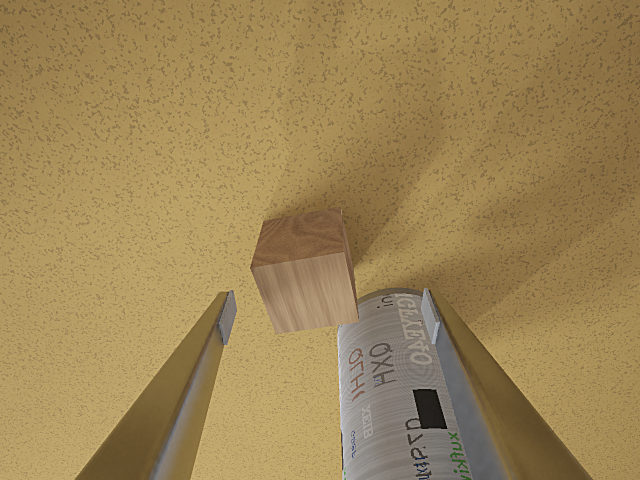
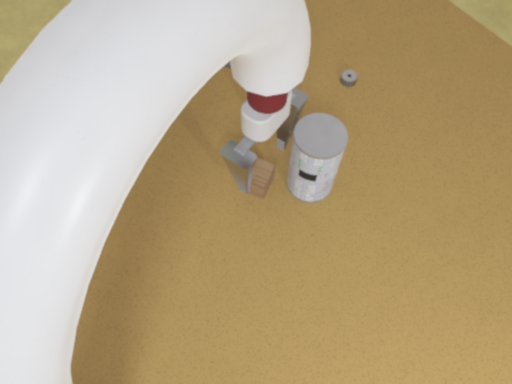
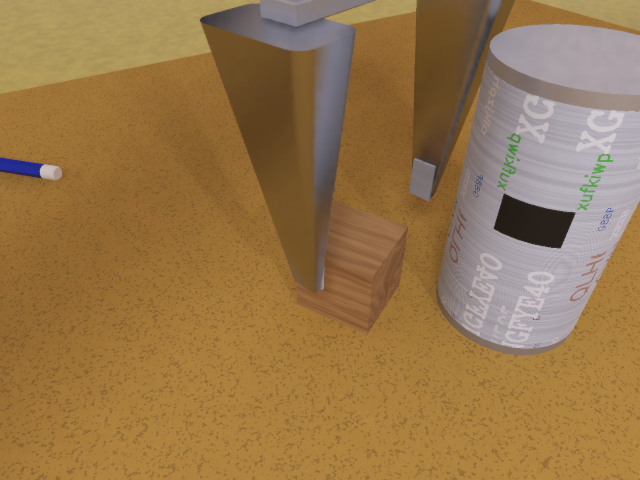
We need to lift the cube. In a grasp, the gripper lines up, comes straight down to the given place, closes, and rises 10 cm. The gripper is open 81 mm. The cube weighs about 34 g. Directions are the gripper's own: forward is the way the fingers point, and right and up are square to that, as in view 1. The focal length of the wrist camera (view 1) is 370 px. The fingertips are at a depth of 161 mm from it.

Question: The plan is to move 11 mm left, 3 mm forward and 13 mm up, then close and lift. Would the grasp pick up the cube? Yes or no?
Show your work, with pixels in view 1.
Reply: Open fingertips: (205, 271) and (397, 270)
Their height above the table: 33 mm
Way in: clear.
The fingers overlap it by 6 mm from their tips.
Width at the pads: 40 mm
Once gripped, the pads press on it about 10° from head-on.
Weight: about 34 g
Center of mass: (309, 269), 9 mm horizontally from the middle of where it's gripped
The pads can hold that.
Answer: Yes
